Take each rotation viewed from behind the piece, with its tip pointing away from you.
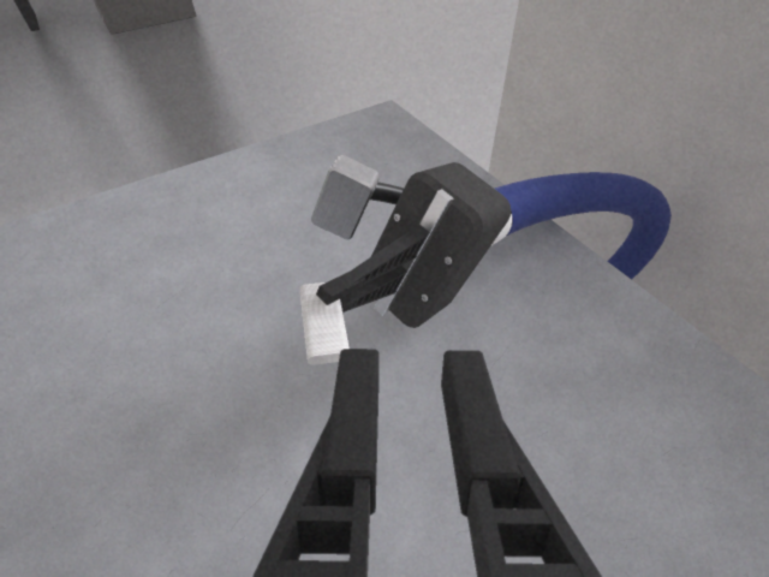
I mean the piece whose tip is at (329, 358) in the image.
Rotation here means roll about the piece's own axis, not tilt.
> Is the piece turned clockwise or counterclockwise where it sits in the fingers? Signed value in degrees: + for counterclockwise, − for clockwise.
-18
